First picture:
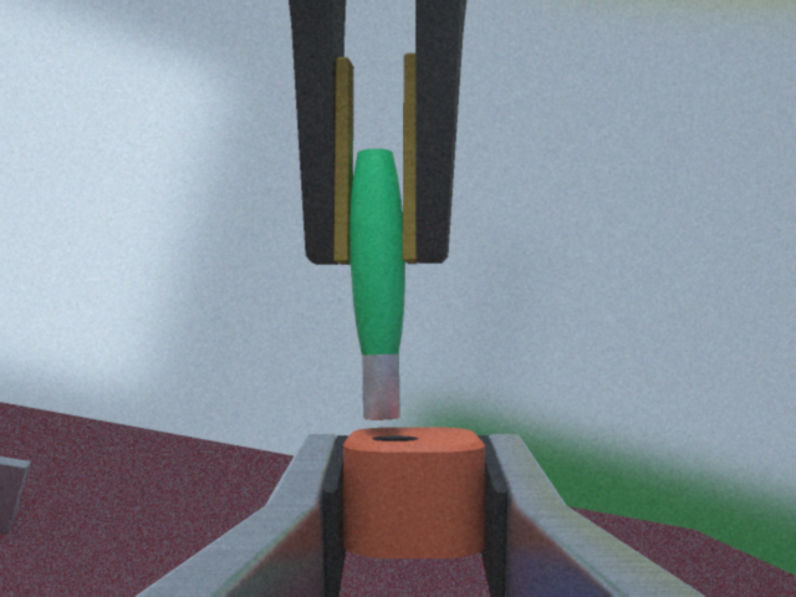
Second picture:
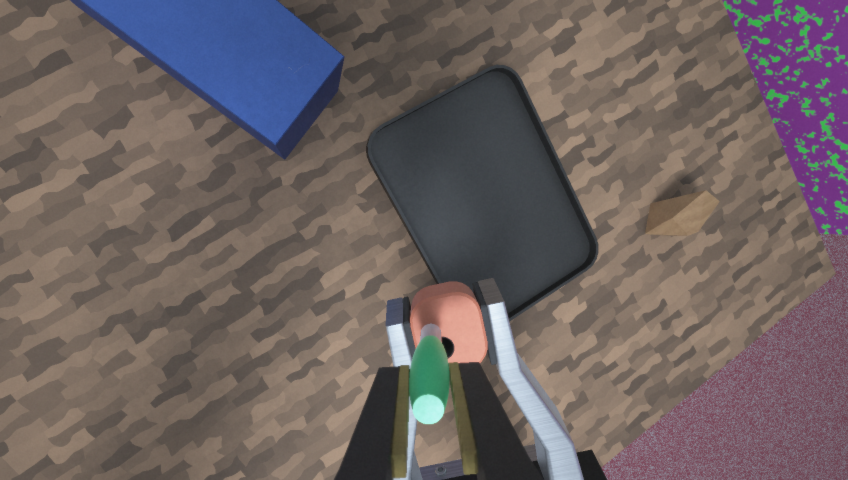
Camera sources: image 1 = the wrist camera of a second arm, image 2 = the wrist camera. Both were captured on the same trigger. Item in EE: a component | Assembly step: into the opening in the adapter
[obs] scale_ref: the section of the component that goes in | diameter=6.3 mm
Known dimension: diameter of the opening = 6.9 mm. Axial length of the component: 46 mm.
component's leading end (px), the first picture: (382, 418)
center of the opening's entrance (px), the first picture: (395, 438)
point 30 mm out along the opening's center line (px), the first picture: (395, 251)
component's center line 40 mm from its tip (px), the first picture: (375, 184)
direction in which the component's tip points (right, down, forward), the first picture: [0.03, 1.00, -0.08]
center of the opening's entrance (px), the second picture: (442, 348)
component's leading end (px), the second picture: (430, 333)
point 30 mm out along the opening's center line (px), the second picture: (447, 393)
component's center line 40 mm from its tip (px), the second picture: (428, 396)
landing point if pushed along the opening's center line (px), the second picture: (430, 330)
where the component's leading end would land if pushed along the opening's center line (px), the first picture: (381, 433)
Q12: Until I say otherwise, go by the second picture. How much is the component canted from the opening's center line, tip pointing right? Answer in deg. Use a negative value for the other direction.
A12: 2
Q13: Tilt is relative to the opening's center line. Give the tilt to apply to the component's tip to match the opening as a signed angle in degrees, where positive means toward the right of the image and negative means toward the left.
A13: -2°
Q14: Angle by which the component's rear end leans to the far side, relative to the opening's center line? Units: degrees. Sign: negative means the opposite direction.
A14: 0
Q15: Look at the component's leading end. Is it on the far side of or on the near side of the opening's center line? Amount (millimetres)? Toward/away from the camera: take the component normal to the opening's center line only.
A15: near side, 5.9 mm
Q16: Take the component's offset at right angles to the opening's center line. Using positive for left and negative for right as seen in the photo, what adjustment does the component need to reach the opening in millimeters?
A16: -3.1 mm
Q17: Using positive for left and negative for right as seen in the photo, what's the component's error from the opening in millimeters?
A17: +3.1 mm
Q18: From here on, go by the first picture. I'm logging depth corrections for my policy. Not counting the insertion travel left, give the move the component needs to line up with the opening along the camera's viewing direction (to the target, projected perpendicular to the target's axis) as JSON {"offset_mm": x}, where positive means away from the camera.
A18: {"offset_mm": -6.3}
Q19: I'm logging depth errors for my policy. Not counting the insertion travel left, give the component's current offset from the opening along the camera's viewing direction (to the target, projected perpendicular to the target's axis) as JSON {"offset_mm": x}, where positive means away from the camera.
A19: {"offset_mm": 6.3}
